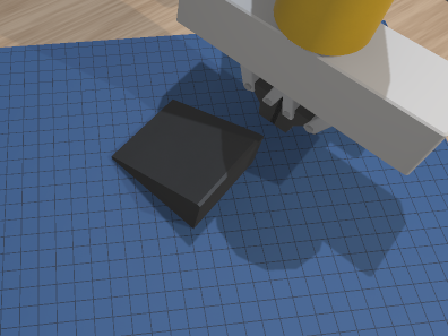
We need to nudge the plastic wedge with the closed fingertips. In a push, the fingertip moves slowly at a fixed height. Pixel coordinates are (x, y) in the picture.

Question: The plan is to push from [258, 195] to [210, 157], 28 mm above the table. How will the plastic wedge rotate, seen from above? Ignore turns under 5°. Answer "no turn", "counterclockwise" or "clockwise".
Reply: no turn

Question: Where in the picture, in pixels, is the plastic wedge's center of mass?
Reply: [195, 161]
